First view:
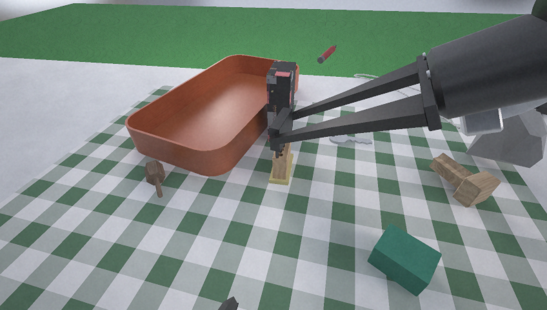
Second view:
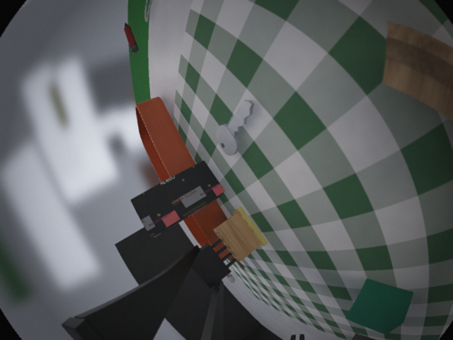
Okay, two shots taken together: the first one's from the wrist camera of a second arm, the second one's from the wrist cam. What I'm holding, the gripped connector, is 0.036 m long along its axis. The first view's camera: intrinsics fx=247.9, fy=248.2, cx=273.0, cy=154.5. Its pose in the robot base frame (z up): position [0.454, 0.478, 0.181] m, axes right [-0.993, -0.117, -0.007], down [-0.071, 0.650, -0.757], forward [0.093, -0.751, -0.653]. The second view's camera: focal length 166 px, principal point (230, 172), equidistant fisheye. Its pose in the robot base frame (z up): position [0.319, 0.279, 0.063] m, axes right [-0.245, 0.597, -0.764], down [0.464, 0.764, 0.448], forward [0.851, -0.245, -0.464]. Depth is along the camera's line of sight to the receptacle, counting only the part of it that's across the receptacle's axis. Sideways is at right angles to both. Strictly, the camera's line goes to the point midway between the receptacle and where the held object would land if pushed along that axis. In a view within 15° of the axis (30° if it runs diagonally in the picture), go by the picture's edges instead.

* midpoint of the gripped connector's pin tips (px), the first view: (281, 148)
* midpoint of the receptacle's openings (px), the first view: (282, 146)
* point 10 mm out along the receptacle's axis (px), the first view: (282, 138)
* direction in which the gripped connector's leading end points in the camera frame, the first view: [0.04, 0.73, 0.68]
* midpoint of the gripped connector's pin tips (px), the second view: (228, 249)
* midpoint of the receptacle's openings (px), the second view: (226, 245)
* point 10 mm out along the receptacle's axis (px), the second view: (217, 251)
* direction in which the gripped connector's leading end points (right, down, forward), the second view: [0.75, -0.49, 0.45]
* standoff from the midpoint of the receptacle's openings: 0.8 mm
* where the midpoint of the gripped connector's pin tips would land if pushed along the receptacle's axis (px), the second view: (229, 249)
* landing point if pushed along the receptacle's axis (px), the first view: (281, 149)
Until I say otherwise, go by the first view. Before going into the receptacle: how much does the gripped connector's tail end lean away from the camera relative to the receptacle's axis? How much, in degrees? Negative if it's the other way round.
-2.2
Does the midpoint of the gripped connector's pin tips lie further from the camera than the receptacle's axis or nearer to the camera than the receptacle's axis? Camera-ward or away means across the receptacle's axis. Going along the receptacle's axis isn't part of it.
nearer
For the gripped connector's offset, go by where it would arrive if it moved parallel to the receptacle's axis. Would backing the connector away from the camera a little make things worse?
No
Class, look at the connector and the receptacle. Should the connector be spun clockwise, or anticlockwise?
anticlockwise
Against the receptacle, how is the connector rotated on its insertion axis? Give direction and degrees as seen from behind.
Clockwise 12.0°
